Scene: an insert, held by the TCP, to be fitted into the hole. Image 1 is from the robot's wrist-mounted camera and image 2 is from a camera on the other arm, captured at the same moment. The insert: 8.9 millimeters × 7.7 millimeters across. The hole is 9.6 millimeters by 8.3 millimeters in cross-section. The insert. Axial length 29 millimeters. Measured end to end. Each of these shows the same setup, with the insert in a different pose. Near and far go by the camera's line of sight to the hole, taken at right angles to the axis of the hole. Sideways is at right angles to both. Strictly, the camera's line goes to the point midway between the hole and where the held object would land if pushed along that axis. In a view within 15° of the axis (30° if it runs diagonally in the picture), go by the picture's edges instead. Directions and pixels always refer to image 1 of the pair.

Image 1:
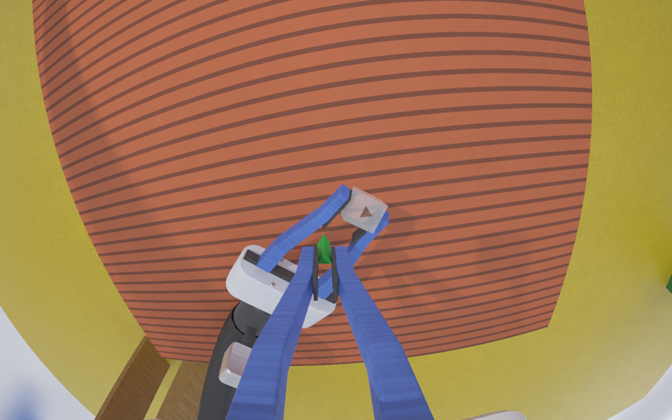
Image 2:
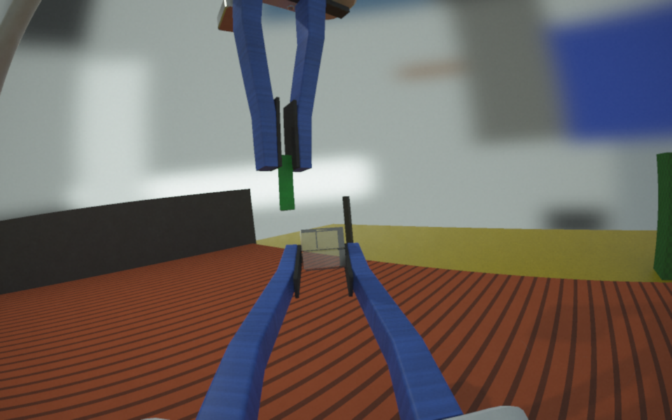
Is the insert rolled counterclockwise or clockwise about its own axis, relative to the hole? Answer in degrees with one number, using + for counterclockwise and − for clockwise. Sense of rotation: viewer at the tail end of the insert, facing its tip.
-3
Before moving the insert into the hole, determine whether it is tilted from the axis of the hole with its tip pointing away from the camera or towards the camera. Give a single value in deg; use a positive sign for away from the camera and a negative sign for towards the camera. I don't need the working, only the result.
-4
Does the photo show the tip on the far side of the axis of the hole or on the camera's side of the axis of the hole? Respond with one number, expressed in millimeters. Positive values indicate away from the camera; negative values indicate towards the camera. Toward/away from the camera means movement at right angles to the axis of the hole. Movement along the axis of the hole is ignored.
+3
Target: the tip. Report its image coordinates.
[323, 240]
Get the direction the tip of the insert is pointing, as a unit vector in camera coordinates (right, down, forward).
[-0.05, -0.33, 0.94]

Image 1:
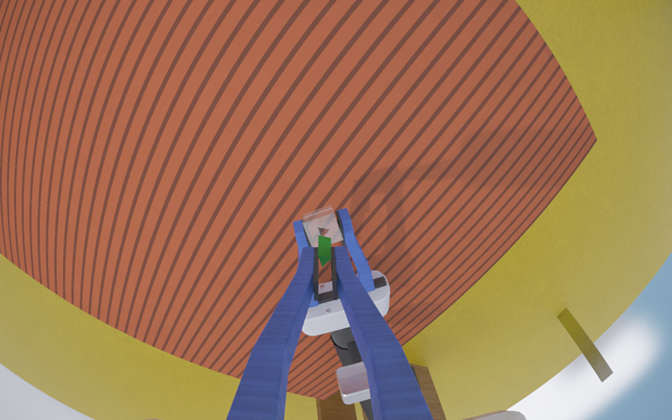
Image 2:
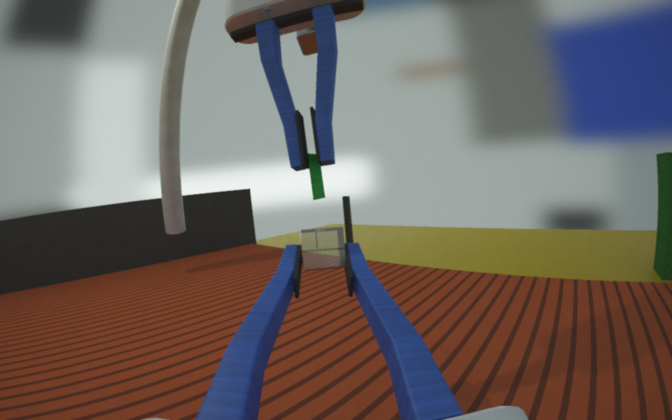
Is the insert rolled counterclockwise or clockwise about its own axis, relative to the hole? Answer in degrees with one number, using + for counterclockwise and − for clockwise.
-2
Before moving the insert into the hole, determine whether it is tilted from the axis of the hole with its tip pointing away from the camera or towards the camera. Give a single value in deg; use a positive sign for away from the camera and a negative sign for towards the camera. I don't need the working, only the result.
-3
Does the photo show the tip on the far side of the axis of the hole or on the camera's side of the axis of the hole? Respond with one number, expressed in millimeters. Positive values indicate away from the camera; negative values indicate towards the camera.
-2
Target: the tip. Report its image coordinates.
[323, 239]
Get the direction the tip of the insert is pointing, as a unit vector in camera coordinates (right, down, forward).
[-0.03, -0.35, 0.94]

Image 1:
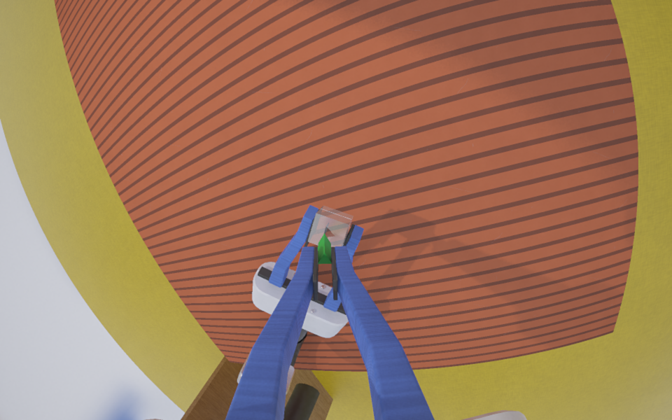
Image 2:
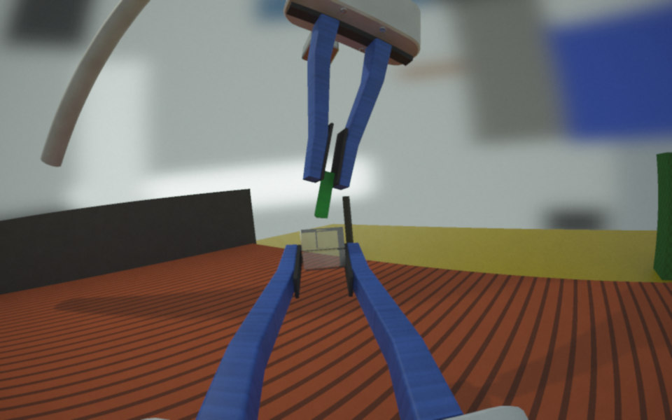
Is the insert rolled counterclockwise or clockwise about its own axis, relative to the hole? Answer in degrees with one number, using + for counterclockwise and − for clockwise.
-14
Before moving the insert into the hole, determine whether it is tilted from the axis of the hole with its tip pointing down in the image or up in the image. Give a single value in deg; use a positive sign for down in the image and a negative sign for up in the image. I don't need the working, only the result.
-5
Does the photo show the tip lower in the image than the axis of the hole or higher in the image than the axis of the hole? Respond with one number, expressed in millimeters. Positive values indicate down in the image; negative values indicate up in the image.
+2
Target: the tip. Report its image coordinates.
[324, 239]
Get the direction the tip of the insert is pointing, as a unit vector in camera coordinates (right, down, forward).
[-0.03, -0.35, 0.94]
